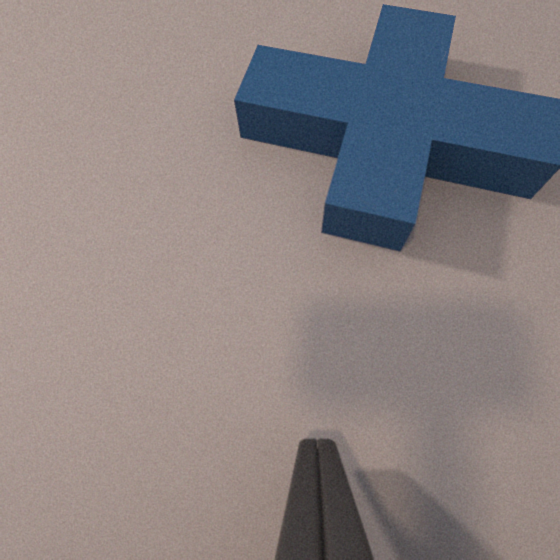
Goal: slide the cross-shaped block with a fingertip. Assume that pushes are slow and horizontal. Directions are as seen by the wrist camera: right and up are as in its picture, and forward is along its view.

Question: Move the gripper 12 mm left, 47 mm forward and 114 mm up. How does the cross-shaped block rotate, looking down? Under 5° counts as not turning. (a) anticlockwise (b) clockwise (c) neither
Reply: b

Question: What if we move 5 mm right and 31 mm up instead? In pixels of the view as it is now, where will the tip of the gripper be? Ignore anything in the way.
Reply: (337, 308)
